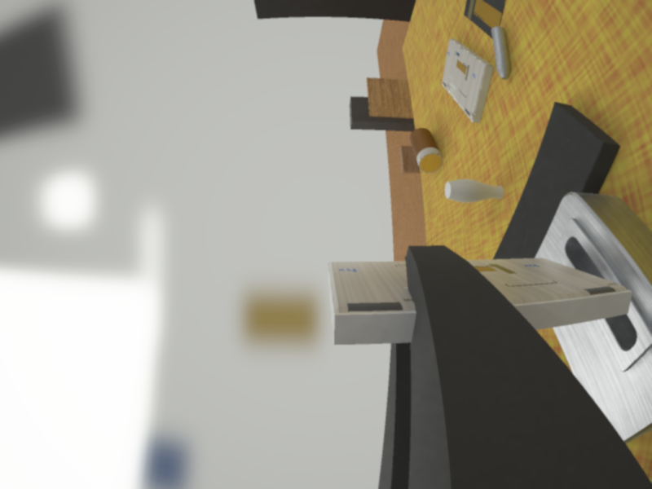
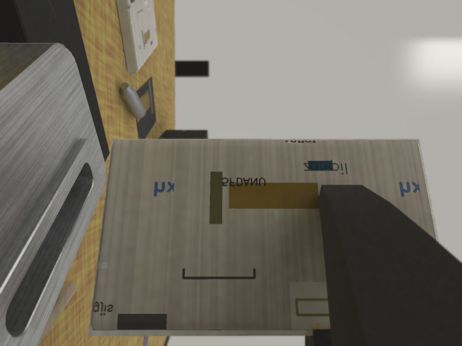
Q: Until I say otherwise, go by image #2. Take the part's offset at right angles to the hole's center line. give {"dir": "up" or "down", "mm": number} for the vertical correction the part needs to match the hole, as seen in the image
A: {"dir": "down", "mm": 1.2}
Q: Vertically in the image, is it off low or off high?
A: High
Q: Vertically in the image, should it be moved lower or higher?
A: Lower
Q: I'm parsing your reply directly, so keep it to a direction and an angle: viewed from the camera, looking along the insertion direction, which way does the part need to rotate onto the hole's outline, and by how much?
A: clockwise 32°
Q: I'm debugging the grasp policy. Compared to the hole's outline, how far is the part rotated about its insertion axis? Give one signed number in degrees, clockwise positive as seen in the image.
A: -32°
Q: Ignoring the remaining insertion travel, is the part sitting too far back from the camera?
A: Yes.
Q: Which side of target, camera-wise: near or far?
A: Far.
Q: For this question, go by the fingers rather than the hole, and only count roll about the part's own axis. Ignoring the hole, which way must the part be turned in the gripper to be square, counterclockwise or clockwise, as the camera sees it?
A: It must be turned clockwise in the gripper.
